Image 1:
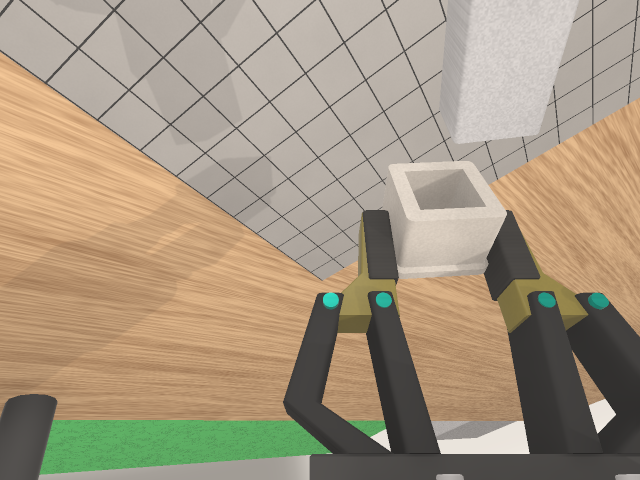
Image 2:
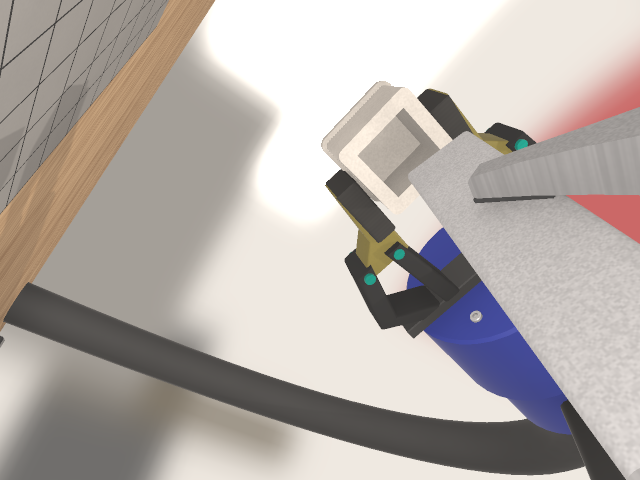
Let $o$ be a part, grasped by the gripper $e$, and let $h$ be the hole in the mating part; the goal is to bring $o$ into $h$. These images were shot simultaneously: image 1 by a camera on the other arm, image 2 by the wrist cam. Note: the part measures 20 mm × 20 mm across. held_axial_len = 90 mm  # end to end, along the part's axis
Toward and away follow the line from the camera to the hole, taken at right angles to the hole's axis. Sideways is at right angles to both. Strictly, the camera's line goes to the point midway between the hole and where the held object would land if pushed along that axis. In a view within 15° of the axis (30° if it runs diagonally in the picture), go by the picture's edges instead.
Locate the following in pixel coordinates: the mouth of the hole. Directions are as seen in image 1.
[443, 188]
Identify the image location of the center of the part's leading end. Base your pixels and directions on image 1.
[484, 119]
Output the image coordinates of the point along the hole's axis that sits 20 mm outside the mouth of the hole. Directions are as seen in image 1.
[459, 132]
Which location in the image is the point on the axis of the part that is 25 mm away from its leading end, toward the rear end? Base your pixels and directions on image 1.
[504, 11]
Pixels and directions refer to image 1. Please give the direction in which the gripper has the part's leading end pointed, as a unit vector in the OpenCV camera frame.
[0.16, 0.70, 0.70]
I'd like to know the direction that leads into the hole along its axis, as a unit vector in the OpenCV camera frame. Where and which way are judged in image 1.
[0.01, 0.72, 0.70]
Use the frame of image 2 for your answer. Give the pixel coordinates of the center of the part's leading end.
[455, 179]
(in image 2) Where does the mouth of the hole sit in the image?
[400, 154]
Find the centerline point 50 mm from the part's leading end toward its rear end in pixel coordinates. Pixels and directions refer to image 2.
[547, 272]
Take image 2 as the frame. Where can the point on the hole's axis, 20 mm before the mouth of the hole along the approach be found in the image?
[423, 165]
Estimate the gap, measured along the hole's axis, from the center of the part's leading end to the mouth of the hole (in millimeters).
27.0 mm
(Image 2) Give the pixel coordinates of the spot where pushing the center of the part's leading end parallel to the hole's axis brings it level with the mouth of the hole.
[419, 161]
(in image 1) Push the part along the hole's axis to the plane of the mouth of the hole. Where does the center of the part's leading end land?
[457, 200]
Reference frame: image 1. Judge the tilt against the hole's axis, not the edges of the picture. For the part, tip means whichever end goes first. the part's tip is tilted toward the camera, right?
no
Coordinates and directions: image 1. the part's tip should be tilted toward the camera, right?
yes
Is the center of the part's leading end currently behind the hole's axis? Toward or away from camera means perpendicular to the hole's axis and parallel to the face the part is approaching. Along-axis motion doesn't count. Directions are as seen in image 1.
No
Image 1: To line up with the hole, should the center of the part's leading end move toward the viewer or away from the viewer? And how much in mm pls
Away, 4.5 mm
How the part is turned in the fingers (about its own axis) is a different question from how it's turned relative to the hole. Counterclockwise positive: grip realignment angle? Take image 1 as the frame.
-11.5°
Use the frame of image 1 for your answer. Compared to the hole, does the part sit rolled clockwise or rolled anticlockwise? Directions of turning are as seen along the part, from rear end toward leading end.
Clockwise
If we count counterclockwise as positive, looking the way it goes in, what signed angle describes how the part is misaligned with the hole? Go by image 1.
-5.8°
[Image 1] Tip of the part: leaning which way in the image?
Right
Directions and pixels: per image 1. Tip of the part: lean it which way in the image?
Left
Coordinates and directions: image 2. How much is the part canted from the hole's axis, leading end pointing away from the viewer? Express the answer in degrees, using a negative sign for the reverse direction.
2.5
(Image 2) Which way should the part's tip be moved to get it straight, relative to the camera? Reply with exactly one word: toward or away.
toward
